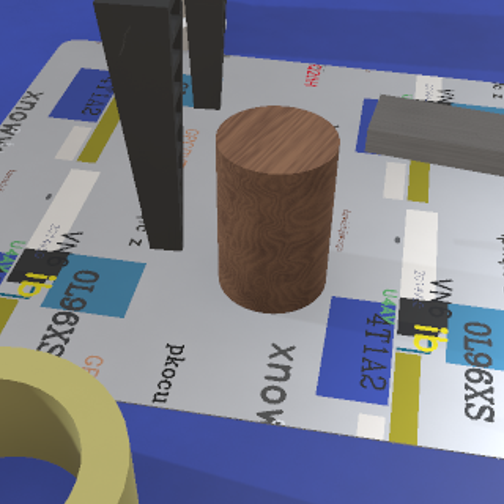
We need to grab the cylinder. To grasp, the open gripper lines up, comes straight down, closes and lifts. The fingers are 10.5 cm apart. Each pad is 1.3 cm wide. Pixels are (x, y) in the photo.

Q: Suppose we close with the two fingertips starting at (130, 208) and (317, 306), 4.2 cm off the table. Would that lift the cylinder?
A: No.
